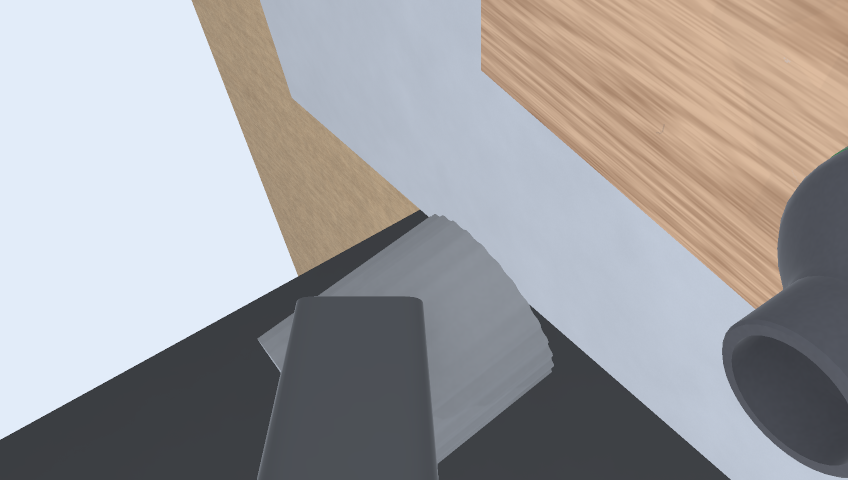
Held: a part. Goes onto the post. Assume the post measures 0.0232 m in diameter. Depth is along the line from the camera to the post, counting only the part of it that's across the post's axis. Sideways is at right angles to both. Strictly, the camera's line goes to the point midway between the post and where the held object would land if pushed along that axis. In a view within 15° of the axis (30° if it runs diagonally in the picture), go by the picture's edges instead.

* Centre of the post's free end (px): [790, 400]
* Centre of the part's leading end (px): [487, 295]
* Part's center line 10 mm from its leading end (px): [436, 333]
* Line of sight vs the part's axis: 75°
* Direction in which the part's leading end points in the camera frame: [0.79, -0.56, 0.24]
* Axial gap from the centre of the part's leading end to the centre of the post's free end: 18.6 mm
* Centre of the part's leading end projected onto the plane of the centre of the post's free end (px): [580, 238]
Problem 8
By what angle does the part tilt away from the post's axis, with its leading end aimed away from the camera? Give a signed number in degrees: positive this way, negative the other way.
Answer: -5
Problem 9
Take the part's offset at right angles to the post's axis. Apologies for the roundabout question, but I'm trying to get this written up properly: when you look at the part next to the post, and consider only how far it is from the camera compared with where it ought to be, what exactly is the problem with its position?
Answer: It's too far from the camera
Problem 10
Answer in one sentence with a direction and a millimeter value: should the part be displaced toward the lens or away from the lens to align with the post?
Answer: It should be displaced 20.5 mm toward the lens.
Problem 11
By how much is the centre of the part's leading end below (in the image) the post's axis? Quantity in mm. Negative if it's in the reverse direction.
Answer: -34.8
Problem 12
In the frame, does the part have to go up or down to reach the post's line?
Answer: It has to go down in the frame.
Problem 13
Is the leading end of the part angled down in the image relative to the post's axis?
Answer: No
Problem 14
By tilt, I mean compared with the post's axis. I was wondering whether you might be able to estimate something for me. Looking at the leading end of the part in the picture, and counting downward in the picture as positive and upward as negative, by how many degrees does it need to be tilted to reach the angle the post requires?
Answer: +5°
